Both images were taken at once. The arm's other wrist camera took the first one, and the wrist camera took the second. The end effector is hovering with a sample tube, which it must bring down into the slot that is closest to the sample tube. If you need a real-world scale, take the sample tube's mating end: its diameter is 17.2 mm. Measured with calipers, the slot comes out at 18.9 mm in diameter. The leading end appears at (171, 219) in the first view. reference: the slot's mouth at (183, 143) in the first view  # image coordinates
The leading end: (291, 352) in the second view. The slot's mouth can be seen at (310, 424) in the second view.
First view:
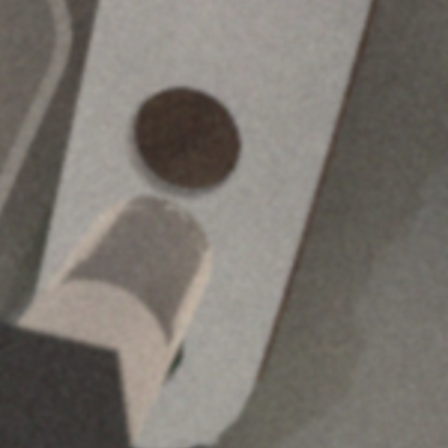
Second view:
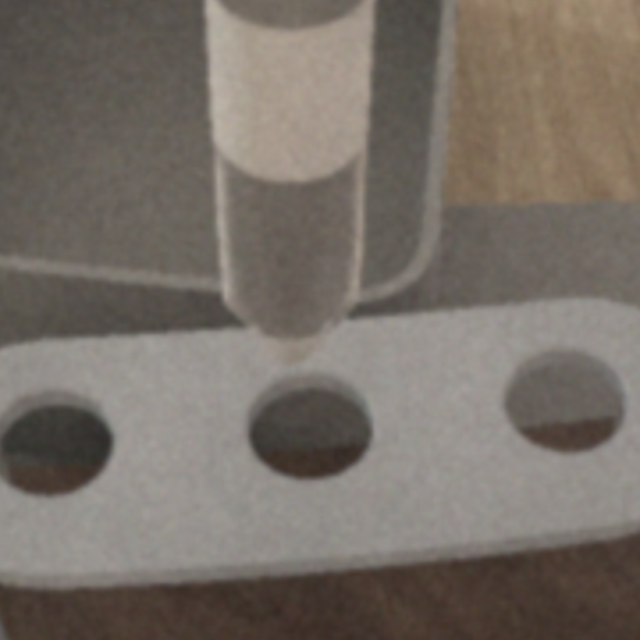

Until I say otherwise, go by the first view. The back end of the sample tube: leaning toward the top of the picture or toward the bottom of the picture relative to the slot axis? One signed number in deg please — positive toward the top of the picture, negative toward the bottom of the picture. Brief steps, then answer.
Leading end at (171, 219)
30 mm back along its center line: (124, 298)
If it were straight, that would be at (121, 303)
The difference has a component of 5.8 px toward the top of the picture
At about 7.28 px/mm, that's 5.8 / 7.28 = 0.8 mm
Its back end leans asin(0.8 / 30) = 2° that way, so its leading end points toward the bottom of the picture
=> 2
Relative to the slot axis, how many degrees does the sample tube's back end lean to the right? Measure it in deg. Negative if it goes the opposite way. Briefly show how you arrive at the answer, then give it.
Leading end at (171, 219)
30 mm back along its center line: (124, 298)
If it were straight, that would be at (121, 303)
The difference has a component of 2.7 px to the right
At about 7.88 px/mm, that's 2.7 / 7.88 = 0.3 mm
Its back end leans asin(0.3 / 30) = 1° that way, so its leading end points to the left
=> 1
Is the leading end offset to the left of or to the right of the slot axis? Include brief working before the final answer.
Leading end at (171, 219), slot at (183, 143)
Gap along the axis ≈ 25.8 mm
Pushed straight in, it lands at (204, 163)
Its miss has a component of 21.5 px to the right
Scale that way ≈ 6.04 px/mm
Offset = 21.5 / 6.04 = 3.6 mm
=> right
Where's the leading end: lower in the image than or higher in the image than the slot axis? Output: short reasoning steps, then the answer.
Leading end at (171, 219), slot at (183, 143)
Gap along the axis ≈ 25.8 mm
Pushed straight in, it lands at (204, 163)
Its miss has a component of 17.8 px toward the bottom of the picture
Scale that way ≈ 5.8 px/mm
Offset = 17.8 / 5.8 = 3.1 mm
=> lower
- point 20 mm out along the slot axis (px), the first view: (157, 183)
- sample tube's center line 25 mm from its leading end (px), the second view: (290, 237)
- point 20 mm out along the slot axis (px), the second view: (307, 350)
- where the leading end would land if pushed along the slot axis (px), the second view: (296, 448)
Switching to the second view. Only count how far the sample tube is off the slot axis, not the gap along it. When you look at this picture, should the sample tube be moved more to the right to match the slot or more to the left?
right
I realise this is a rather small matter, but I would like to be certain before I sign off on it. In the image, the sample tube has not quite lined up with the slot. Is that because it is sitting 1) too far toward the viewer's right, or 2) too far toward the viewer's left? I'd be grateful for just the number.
2
